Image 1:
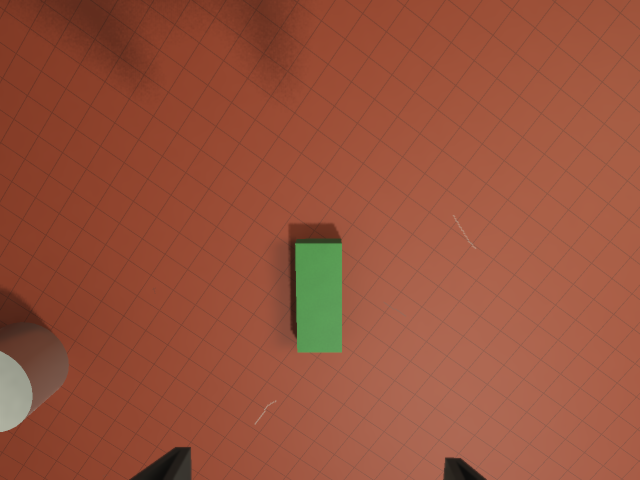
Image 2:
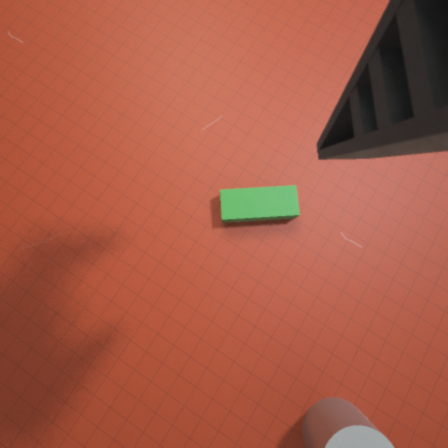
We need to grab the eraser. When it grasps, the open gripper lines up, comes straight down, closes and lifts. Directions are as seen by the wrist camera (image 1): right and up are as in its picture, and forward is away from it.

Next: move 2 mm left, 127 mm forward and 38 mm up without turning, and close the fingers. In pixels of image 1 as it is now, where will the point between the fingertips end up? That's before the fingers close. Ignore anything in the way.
(313, 258)

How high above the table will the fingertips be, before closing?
4 mm

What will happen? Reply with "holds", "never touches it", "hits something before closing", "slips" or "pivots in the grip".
holds
